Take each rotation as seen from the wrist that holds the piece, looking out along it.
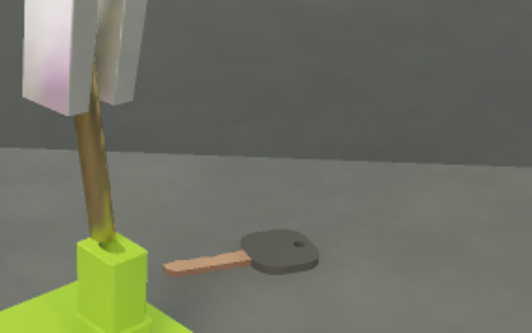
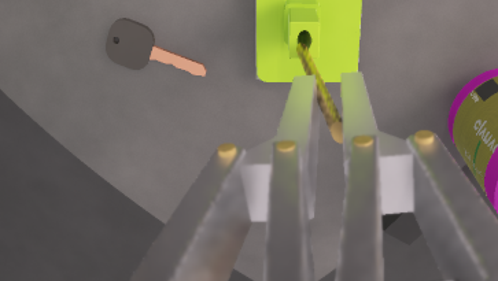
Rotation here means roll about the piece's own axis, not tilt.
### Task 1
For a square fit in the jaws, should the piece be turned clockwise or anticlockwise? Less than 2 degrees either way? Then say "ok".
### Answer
Clockwise
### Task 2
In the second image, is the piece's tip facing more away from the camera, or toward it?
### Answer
Away
